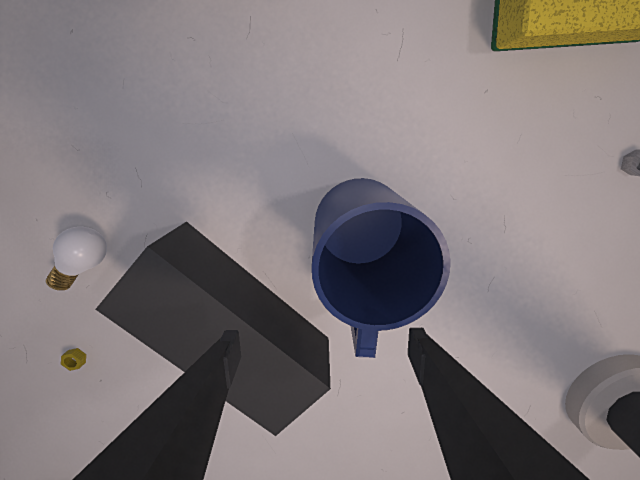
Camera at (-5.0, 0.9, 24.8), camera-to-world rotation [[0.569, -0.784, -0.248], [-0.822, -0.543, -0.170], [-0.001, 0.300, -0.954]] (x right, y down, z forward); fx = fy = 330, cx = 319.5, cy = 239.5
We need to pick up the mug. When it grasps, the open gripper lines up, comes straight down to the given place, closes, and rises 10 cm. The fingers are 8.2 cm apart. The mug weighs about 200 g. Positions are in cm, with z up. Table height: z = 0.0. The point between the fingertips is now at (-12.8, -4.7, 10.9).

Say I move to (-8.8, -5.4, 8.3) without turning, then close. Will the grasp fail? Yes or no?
No

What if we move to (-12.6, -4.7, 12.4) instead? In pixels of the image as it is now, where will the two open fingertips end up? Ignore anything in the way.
(235, 360) and (419, 357)

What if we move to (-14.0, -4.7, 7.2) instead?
(244, 320) and (379, 318)

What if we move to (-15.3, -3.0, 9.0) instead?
(198, 339) and (346, 336)

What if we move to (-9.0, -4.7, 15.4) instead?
(266, 344) and (514, 340)

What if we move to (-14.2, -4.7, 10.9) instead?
(225, 363) and (390, 361)

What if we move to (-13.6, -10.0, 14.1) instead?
(319, 461) and (510, 459)

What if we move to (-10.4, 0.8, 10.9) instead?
(160, 243) and (345, 240)

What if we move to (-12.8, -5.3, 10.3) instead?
(253, 342) and (414, 339)
